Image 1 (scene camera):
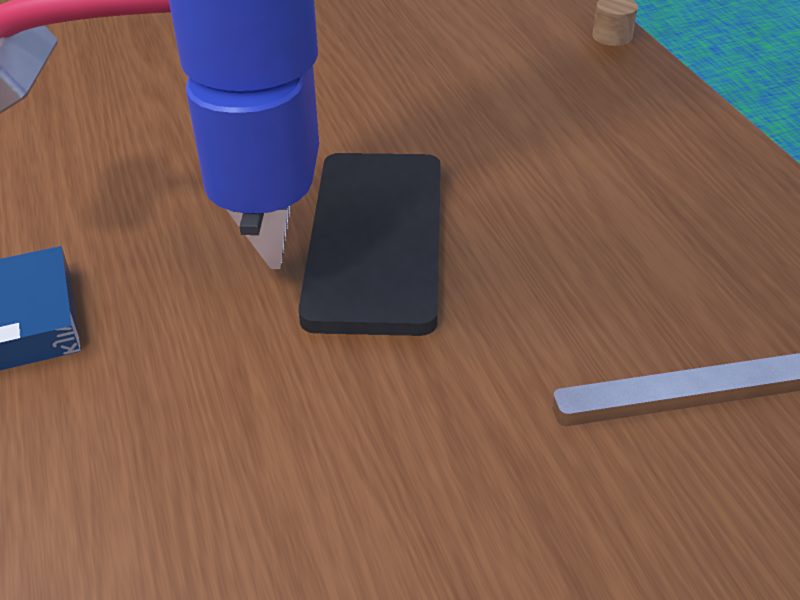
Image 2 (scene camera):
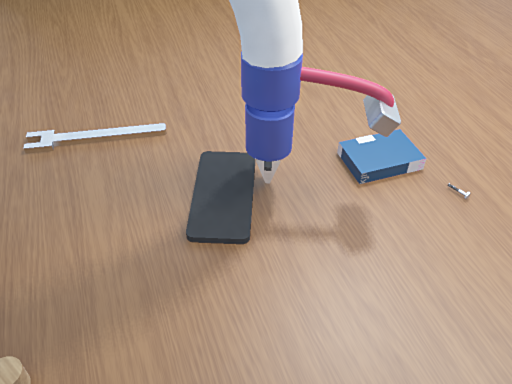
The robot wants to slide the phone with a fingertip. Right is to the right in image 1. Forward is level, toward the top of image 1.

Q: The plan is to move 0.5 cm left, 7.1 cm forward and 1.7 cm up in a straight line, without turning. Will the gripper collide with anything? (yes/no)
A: no
